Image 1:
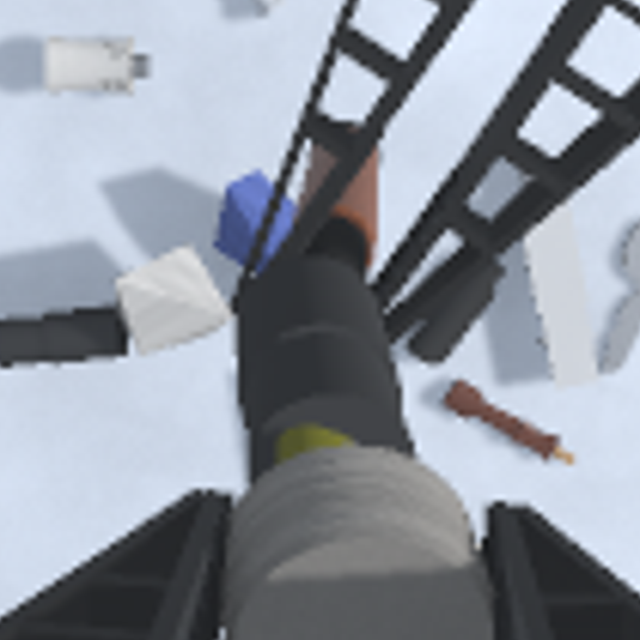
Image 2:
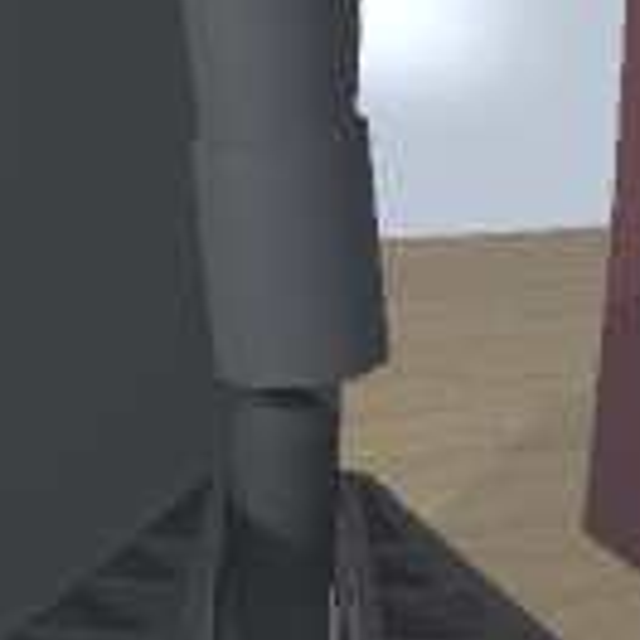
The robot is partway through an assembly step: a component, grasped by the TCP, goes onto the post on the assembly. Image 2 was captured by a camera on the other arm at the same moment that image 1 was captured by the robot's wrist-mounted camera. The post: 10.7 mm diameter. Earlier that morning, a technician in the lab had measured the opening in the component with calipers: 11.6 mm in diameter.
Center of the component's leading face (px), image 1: [307, 322]
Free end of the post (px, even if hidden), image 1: [321, 316]
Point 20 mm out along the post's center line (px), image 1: [315, 365]
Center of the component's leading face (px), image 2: [303, 362]
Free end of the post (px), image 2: [287, 399]
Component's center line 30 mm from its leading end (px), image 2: [273, 69]
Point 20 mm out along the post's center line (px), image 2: [292, 208]
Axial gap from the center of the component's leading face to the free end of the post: 0.004 m
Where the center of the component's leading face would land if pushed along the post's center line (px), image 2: [302, 398]
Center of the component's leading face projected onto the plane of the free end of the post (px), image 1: [308, 313]
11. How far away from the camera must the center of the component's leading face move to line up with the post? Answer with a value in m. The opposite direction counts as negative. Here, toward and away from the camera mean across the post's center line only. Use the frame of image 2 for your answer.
-0.001
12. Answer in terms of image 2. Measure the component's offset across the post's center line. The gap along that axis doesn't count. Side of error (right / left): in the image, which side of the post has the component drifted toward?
Right
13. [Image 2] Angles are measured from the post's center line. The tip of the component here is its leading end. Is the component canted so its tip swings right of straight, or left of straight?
Right
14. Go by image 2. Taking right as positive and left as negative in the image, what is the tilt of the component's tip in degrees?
7°
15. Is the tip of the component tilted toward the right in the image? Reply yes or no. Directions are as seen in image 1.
no
